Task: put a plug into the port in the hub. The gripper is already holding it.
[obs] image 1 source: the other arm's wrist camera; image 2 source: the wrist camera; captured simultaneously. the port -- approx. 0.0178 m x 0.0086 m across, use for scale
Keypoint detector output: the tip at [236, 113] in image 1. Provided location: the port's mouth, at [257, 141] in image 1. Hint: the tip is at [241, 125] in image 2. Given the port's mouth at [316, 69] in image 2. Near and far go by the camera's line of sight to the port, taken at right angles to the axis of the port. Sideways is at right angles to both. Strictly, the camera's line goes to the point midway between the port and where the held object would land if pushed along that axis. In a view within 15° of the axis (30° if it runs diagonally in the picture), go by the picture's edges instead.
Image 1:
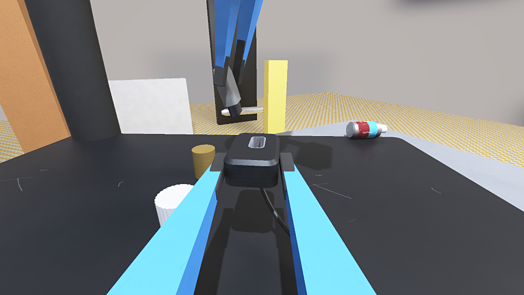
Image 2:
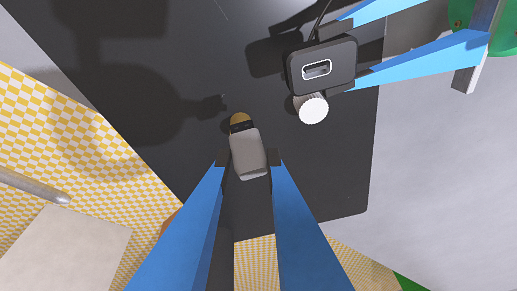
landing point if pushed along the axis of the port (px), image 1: [237, 116]
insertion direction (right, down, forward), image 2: [-0.10, -0.62, 0.78]
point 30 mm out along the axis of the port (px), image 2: [335, 88]
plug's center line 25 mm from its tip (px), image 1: [227, 86]
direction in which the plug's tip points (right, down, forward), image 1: [0.28, 0.86, 0.43]

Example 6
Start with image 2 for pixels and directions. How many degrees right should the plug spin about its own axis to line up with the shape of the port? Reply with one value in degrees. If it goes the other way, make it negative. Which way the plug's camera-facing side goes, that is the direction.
-1.5

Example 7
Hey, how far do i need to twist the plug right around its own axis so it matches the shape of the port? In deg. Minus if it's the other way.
-1.5

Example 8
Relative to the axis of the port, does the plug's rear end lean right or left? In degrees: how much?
right, 1.1°
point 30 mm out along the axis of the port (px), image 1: [257, 94]
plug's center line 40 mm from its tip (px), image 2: [253, 172]
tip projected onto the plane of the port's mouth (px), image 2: [241, 123]
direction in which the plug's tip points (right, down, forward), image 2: [-0.22, -0.78, 0.58]

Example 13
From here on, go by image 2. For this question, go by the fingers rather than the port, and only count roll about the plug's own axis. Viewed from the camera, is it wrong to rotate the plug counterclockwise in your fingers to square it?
Yes

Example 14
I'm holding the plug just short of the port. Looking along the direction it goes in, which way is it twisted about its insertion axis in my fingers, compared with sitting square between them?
Counterclockwise

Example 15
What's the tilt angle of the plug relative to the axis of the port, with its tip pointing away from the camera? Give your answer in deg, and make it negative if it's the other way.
-16.4

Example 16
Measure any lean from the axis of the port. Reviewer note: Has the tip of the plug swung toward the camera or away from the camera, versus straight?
The tip has swung 16.4° toward the camera.

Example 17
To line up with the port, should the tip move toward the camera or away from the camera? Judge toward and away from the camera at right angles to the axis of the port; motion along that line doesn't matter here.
toward

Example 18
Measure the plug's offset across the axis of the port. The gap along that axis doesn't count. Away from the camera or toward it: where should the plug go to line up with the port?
Toward it

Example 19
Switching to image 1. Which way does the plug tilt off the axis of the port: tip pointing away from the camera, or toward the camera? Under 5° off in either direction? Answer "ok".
ok
